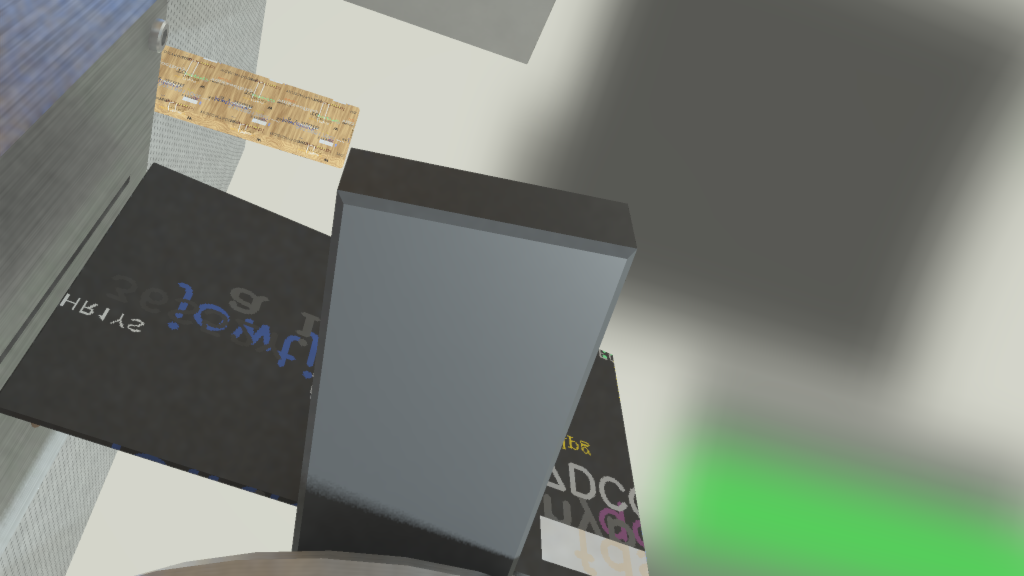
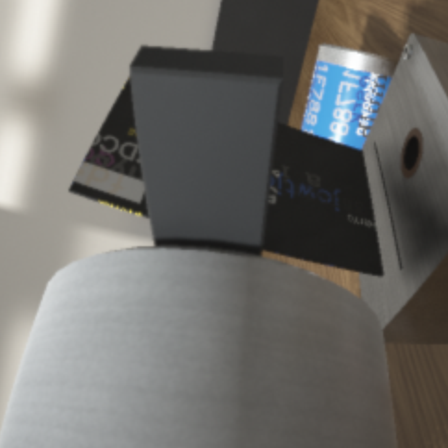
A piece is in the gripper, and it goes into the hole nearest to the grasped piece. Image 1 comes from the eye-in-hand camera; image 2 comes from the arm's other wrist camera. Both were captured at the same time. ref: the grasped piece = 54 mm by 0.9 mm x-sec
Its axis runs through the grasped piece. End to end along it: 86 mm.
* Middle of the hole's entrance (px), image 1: (58,277)
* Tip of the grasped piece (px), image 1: (86,262)
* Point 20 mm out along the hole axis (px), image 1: (209,316)
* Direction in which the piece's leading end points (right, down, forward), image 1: [-0.88, -0.38, -0.30]
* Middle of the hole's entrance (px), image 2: (386,198)
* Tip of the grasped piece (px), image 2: (372,205)
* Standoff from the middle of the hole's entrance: 3 mm
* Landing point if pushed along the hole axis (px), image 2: (382,207)
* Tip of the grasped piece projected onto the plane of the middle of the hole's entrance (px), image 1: (59,255)

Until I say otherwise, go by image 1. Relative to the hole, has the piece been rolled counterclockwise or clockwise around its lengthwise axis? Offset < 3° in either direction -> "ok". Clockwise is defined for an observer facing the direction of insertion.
ok

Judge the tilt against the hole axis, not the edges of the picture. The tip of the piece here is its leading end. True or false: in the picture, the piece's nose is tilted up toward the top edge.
True

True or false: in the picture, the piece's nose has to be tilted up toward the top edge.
False

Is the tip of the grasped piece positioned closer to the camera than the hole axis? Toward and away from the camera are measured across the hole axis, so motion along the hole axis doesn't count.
Yes

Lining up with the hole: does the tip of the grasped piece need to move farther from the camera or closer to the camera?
Farther

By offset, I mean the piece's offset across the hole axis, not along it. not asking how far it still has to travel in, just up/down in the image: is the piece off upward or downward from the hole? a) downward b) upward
b

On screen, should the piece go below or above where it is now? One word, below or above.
below

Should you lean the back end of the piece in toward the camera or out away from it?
toward

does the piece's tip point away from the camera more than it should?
no
